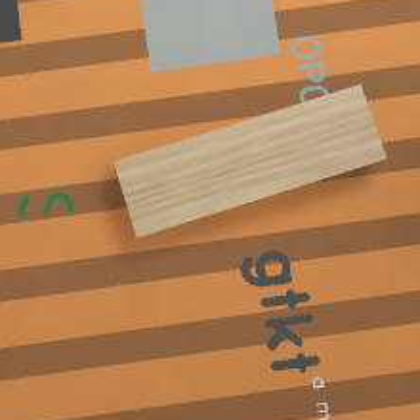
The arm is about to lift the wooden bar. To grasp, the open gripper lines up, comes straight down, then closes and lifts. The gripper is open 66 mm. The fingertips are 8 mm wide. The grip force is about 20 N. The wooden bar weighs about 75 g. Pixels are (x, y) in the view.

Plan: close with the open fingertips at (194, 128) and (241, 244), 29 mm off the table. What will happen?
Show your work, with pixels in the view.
Way in: clear.
Between the pads: nothing. They close 9 mm short of it.
Answer: The fingers miss it, and close on air.
